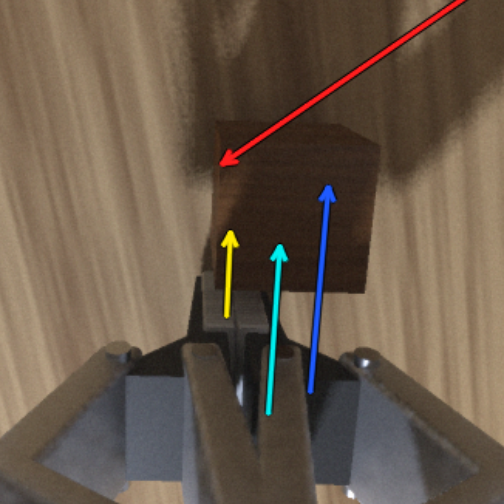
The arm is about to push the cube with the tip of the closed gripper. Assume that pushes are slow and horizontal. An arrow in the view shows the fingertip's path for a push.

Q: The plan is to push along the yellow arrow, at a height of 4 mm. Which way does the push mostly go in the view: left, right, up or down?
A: up

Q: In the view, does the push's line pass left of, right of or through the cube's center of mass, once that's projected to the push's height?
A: Left of it

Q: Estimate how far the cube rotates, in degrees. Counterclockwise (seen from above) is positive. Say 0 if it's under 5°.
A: -17
